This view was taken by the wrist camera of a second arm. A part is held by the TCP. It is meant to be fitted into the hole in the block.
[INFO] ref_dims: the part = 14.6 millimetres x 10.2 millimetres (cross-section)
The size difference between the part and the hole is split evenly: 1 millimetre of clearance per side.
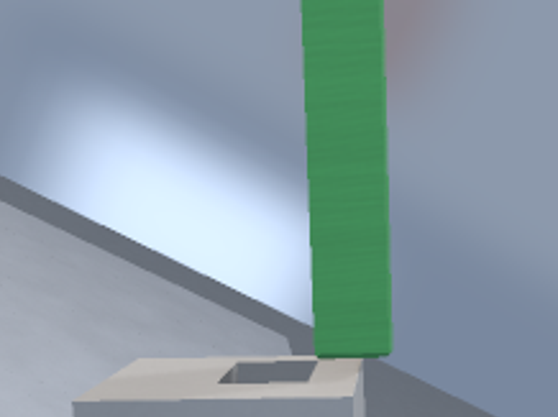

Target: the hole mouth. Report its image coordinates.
(270, 371)

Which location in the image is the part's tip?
(355, 357)

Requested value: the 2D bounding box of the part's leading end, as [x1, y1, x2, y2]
[319, 355, 389, 359]

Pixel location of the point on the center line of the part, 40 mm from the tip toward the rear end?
(346, 63)

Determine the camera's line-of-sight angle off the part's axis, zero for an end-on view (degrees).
89.0°

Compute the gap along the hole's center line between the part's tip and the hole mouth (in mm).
1.2 mm

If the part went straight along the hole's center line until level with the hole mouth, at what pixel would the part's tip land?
(356, 365)

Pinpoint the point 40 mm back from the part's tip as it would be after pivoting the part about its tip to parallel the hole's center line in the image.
(347, 53)

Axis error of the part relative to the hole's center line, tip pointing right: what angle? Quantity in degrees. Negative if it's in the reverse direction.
-0.1

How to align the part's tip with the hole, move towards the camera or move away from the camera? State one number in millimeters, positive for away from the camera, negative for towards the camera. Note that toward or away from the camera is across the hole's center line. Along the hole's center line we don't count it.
-2.2

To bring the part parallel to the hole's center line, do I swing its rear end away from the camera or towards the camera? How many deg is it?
Towards, 8.7°

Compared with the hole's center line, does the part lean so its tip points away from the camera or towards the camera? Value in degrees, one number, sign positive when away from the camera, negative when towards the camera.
-8.7
